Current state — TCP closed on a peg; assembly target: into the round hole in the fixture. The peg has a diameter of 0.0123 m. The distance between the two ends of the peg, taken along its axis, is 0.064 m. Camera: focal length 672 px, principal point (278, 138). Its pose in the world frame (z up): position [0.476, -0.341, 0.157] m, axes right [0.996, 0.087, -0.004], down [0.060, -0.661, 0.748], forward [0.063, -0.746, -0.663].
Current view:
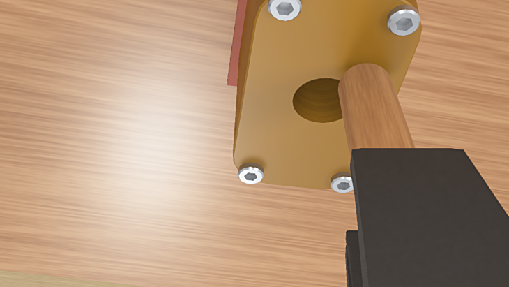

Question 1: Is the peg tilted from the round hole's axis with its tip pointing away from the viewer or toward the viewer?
Away
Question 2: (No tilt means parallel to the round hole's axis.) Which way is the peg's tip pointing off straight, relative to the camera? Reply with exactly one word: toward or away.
away
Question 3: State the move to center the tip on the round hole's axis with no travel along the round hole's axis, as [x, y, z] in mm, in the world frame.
[-8.2, -7.4, 0.0]
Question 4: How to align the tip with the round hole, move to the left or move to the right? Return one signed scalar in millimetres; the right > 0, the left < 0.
-9.6
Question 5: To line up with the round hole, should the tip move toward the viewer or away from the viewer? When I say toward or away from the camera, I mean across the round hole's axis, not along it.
Away
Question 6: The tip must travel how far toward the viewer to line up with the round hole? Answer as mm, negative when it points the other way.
-5.5
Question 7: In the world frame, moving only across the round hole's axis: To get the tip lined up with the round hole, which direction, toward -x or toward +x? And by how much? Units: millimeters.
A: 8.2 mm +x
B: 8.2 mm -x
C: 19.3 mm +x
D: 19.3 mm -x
B
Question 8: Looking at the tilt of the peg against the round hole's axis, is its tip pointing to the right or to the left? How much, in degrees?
Left, 2.7°
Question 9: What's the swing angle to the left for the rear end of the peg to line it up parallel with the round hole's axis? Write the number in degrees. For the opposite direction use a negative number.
2.7
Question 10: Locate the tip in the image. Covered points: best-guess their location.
(364, 85)
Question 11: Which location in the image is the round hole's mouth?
(324, 101)
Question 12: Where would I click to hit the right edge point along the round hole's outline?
(355, 98)
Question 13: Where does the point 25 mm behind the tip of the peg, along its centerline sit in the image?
(378, 140)
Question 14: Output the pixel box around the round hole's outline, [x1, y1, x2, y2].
[292, 77, 355, 122]
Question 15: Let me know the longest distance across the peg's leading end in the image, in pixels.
44 px
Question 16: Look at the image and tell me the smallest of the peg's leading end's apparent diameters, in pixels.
39 px
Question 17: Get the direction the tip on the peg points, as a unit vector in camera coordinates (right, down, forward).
[0.00, -0.49, 0.87]
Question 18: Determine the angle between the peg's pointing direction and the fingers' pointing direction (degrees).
0.0°
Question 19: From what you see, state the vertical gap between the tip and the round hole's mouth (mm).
1.7 mm
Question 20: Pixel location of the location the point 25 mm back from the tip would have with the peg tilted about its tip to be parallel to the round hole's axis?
(374, 171)
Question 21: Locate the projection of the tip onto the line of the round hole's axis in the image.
(324, 106)
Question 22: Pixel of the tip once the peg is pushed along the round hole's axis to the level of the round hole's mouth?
(364, 80)
